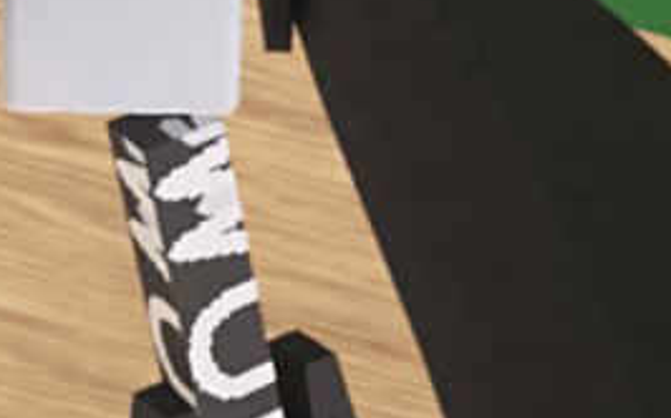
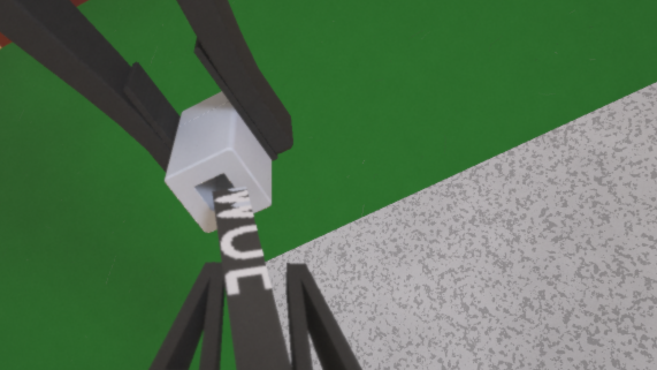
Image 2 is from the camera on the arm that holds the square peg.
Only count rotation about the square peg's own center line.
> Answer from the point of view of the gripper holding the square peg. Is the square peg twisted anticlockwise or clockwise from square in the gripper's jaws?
Anticlockwise
